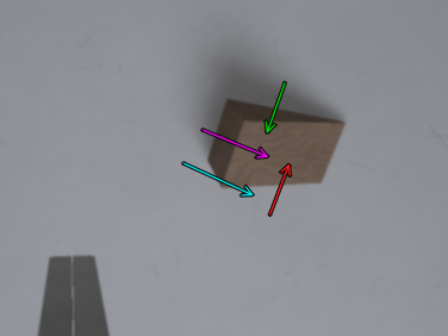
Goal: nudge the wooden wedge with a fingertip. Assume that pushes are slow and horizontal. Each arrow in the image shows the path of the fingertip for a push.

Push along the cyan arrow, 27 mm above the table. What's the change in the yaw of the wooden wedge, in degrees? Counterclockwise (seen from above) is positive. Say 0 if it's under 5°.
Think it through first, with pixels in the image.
The push goes from (183, 163) to (252, 194).
In the image, it goes mostly right.
The center of mass is at (264, 146). Projected to the push's height, it's at (273, 156).
The push's line passes below the center of mass.
Pushing right, below the center of mass, turns it counterclockwise.
Answer: 36
